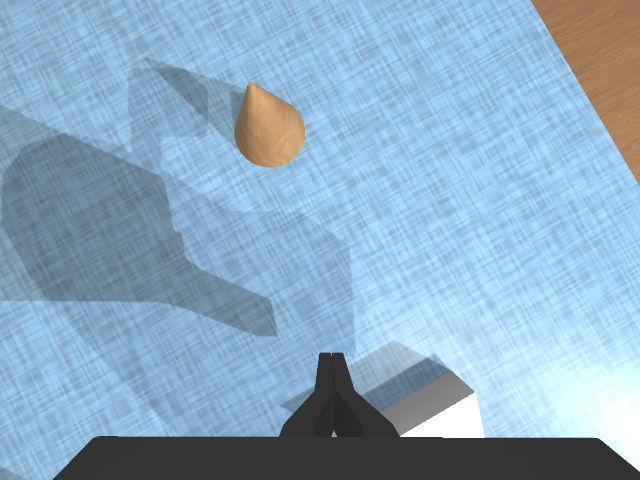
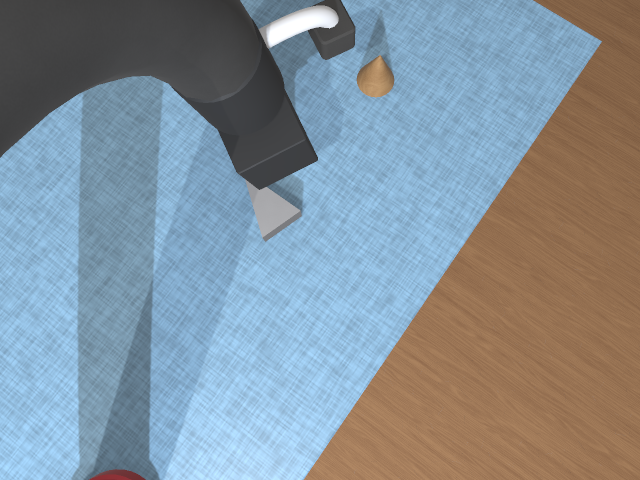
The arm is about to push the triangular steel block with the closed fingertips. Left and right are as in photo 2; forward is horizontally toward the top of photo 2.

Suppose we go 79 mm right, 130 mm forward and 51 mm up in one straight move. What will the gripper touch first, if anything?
Nothing
